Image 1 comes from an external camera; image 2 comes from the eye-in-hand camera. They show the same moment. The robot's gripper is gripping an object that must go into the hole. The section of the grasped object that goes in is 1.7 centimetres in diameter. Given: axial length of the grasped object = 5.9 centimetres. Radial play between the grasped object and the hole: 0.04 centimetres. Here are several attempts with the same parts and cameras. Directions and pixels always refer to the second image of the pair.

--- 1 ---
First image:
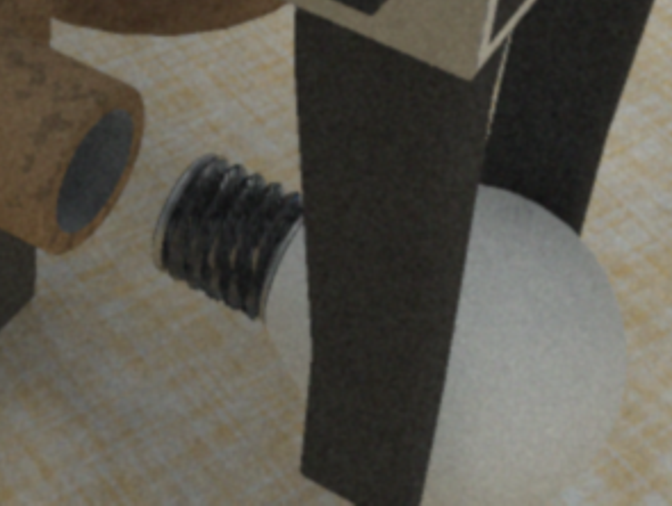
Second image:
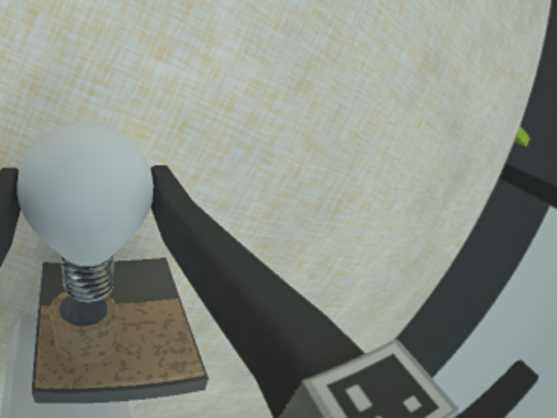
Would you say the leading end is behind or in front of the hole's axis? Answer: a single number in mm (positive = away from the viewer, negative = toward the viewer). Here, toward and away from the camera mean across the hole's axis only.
-3
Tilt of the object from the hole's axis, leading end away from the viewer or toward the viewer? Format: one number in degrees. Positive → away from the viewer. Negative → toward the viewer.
0

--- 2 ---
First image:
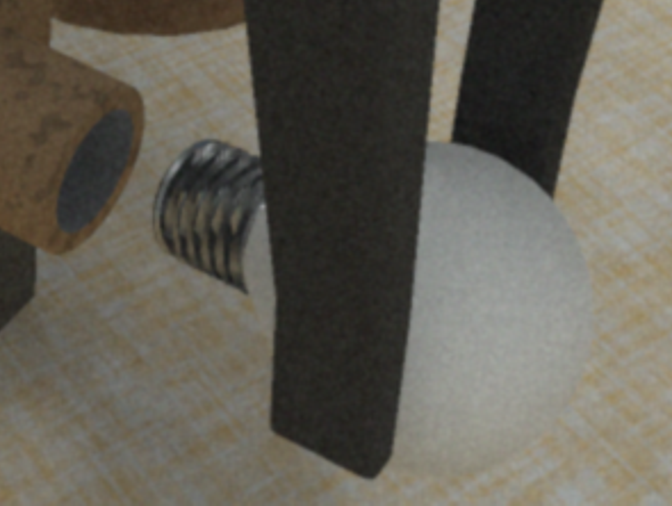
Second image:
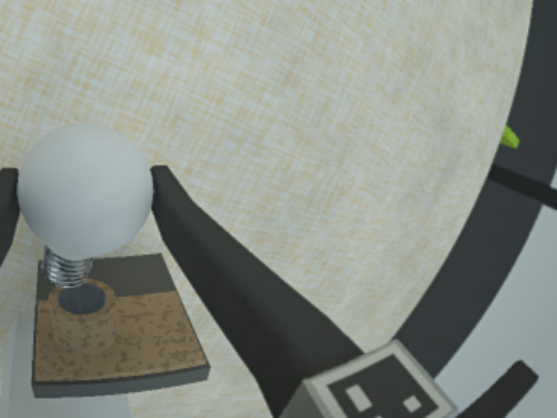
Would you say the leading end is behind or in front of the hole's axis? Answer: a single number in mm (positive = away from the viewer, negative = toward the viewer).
2
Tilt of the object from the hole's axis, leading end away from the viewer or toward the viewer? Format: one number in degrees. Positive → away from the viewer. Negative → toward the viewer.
14
